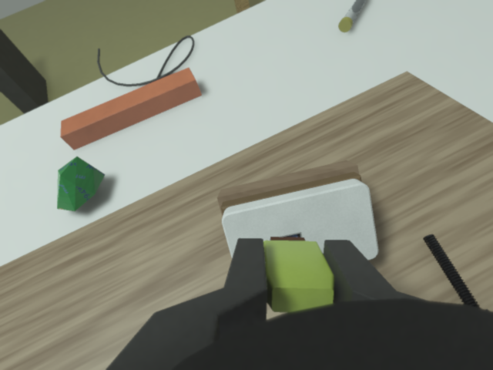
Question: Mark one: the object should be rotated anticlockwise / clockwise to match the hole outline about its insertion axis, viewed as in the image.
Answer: anticlockwise
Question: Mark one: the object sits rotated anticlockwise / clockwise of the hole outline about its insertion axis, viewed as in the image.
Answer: clockwise
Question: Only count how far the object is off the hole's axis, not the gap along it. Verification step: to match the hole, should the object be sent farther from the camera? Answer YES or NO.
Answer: YES
